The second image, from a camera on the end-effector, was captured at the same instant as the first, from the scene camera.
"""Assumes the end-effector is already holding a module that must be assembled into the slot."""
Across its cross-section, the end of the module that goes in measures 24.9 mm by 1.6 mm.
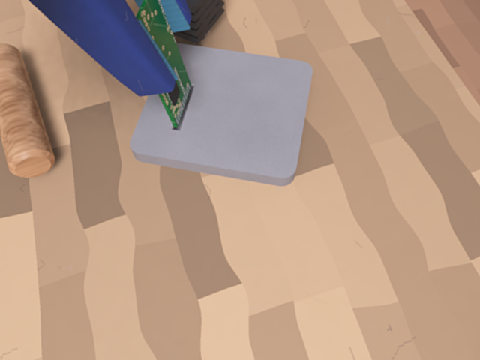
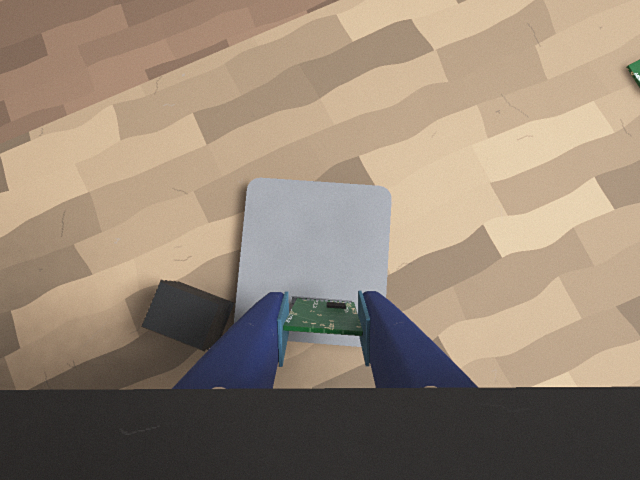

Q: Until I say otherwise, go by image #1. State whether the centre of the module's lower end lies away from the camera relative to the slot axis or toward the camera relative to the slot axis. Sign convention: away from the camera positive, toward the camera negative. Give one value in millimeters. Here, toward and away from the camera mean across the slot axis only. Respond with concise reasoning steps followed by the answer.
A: Leading end at (183, 105), slot at (183, 106)
Gap along the axis ≈ 2.9 mm
Pushed straight in, it lands at (183, 109)
Its miss has a component of 3.5 px toward the camera
Scale that way ≈ 1.73 px/mm
Offset = 3.5 / 1.73 = 2.0 mm
Answer: -2.0
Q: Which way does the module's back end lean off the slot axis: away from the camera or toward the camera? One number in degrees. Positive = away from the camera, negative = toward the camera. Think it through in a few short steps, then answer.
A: Leading end at (183, 105)
50 mm back along its center line: (145, 15)
If it were straight, that would be at (165, 16)
The difference has a component of 6.3 px away from the camera
At about 1.93 px/mm, that's 6.3 / 1.93 = 3.3 mm
Its back end leans asin(3.3 / 50) = 4° that way, so its leading end points toward the camera
Answer: 4
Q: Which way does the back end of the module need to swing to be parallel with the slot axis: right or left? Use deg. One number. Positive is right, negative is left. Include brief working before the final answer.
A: Leading end at (183, 105)
50 mm back along its center line: (145, 15)
If it were straight, that would be at (165, 16)
The difference has a component of 20.0 px left
At about 2.84 px/mm, that's 20.0 / 2.84 = 7.0 mm
Its back end leans asin(7.0 / 50) = 8° that way, so its leading end points right
Answer: 8
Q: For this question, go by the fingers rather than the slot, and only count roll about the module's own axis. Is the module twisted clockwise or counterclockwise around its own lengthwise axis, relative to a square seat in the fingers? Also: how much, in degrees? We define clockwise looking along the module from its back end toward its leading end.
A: Clockwise, 4°
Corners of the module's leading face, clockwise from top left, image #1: (188, 84), (191, 84), (177, 128), (173, 127)
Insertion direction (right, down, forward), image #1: [0.01, 0.51, 0.86]
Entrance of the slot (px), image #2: (320, 302)
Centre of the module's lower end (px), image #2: (325, 301)
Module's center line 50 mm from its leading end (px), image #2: (322, 328)
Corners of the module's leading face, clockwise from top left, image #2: (297, 298), (354, 302), (353, 305), (297, 301)
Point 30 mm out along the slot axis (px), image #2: (319, 304)
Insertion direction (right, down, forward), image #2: [0.02, 0.12, 0.99]
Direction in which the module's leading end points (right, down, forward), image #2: [0.04, -0.04, 1.00]
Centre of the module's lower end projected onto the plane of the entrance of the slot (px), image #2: (325, 301)
